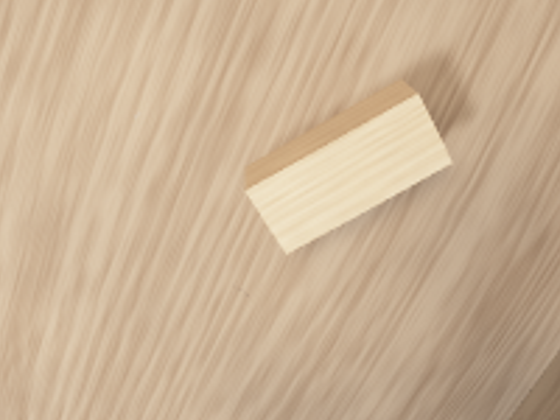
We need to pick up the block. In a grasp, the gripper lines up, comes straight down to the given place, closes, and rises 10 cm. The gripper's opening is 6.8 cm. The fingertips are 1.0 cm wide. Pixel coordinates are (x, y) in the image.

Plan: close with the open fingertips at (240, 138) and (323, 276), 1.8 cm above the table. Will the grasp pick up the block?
Yes.
